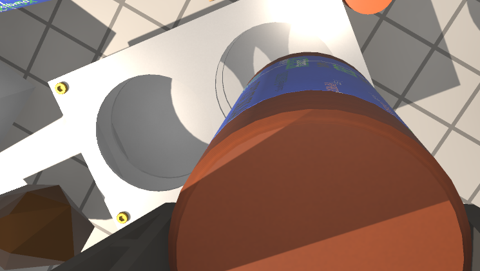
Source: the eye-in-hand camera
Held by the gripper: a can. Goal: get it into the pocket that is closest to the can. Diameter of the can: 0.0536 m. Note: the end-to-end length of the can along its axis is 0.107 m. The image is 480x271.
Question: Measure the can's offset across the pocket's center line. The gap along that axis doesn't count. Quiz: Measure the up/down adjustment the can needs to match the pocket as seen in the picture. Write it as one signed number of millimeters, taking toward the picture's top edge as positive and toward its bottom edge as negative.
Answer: +4.5 mm
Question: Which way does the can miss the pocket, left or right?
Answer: right
